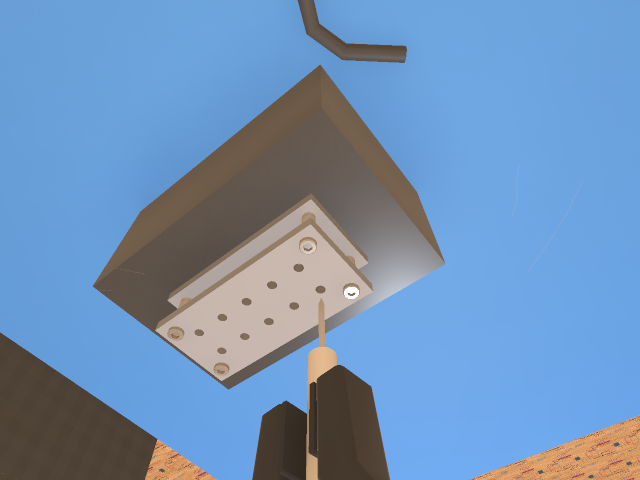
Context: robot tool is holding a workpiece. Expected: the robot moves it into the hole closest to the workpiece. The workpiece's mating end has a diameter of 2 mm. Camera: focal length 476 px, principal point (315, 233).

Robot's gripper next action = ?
Shift the workpiece 1 mm towards the camera. Then slide it straight in.
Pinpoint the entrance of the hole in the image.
(320, 289)
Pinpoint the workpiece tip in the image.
(321, 298)
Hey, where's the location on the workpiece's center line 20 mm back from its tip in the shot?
(322, 340)
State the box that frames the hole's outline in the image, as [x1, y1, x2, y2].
[315, 285, 325, 293]
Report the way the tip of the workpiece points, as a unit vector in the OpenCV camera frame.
[0.00, -0.53, 0.85]
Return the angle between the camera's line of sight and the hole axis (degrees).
39
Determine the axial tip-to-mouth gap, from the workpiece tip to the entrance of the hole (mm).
4
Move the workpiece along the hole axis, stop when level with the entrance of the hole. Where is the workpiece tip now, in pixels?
(321, 290)
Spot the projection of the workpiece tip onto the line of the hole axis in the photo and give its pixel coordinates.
(320, 297)
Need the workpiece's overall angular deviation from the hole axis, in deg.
0
